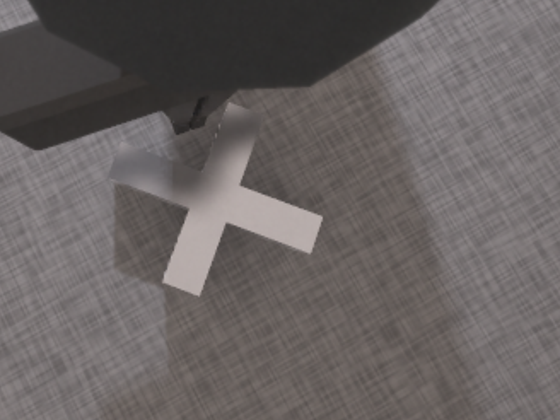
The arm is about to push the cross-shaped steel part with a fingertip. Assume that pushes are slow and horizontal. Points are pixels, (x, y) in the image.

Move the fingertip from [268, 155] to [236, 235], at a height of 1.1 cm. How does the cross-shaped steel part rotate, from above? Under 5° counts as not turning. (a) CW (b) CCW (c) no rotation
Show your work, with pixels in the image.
In the image, it goes mostly down.
The center of mass is at [211, 198].
The push's line passes right of the center of mass.
Pushing down, right of the center of mass, turns it clockwise.
Answer: a
